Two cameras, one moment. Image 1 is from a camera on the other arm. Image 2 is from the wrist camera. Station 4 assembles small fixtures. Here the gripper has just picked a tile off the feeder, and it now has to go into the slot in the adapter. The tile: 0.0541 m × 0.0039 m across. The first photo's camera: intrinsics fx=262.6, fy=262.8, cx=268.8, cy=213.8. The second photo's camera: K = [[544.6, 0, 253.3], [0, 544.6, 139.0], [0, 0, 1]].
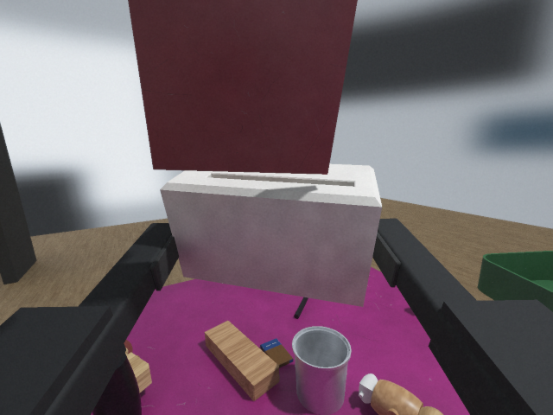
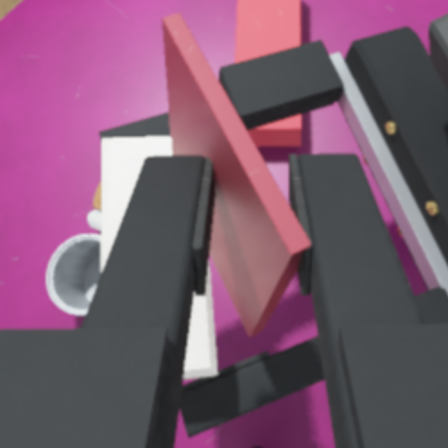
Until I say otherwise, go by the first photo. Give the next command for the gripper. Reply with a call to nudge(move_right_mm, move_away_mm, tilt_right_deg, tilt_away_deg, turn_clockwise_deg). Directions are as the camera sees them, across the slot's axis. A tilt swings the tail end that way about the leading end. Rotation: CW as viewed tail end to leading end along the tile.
nudge(10.9, 9.8, -6, -2, 20)
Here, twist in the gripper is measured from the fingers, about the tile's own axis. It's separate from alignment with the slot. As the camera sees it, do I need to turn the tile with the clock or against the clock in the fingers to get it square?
with
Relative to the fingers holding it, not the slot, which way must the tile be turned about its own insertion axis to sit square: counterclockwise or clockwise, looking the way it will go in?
Clockwise
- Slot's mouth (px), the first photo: (276, 178)
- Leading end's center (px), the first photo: (243, 170)
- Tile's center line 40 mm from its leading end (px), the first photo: (246, 14)
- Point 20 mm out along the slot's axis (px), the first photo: (274, 121)
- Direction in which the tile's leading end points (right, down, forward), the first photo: [-0.06, 0.89, 0.46]
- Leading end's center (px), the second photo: (215, 251)
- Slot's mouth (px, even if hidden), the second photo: (171, 235)
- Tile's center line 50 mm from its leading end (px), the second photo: (222, 180)
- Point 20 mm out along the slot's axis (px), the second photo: (173, 217)
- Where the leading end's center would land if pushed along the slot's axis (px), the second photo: (212, 256)
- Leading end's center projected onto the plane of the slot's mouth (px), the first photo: (245, 191)
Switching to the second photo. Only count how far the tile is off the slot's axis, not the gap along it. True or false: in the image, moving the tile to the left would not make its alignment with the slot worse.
True
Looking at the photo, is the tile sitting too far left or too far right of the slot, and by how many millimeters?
Too far right, 13 mm
